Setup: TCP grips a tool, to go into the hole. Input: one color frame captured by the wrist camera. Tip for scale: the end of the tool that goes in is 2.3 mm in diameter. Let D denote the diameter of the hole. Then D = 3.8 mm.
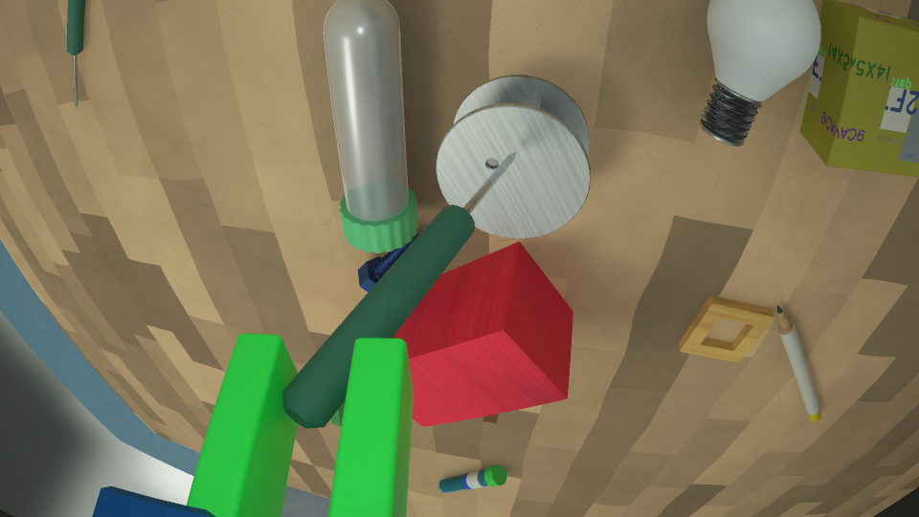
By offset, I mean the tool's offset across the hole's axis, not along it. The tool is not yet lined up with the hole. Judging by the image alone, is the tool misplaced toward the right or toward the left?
Toward the right
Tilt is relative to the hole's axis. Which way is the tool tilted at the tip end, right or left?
Right
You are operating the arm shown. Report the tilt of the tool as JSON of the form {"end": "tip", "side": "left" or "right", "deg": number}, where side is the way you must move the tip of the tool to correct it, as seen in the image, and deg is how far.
{"end": "tip", "side": "left", "deg": 15}
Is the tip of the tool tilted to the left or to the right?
The tip is tilted to the right.
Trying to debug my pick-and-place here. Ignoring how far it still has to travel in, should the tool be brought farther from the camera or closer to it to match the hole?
Farther
